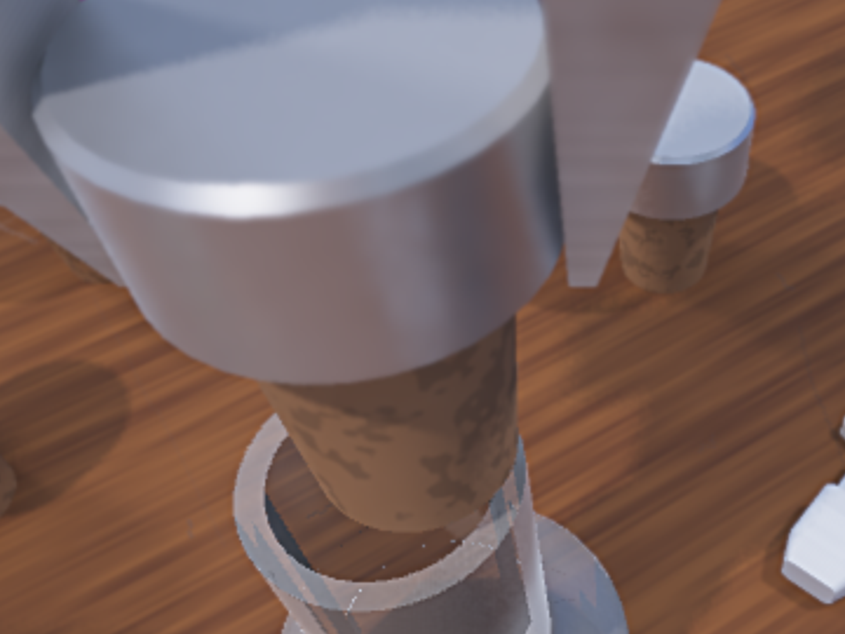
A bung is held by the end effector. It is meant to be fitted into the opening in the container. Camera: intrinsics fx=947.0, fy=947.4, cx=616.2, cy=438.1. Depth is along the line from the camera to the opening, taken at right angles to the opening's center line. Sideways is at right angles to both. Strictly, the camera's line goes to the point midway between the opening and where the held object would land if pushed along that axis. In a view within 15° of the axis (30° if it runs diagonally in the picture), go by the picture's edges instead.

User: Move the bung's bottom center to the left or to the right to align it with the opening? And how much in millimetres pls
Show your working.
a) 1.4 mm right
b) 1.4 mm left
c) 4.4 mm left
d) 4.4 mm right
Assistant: Bottom at (418, 445), opening at (381, 476)
Gap along the axis ≈ 4.1 mm
Pushed straight in, it lands at (425, 467)
Its miss has a component of 43.9 px to the right
Scale that way ≈ 9.9 px/mm
Offset = 43.9 / 9.9 = 4.4 mm
=> c
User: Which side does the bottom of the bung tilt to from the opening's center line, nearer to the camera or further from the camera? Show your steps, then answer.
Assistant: If it were straight, the bung would be seen about 35° from end-on
It's seen about 38° from end-on
Its upper end leans 38 - 35 = 3° further from the camera, so its bottom points nearer to the camera
=> Nearer
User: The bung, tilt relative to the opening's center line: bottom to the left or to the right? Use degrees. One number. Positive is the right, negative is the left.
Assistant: -1
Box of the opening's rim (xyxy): [264, 383, 496, 581]
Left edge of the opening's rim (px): (266, 516)
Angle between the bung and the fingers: 3°
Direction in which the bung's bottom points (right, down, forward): [0.00, 0.60, 0.80]
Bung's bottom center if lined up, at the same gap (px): (372, 454)
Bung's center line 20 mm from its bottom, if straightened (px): (375, 314)
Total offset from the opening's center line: 4.5 mm
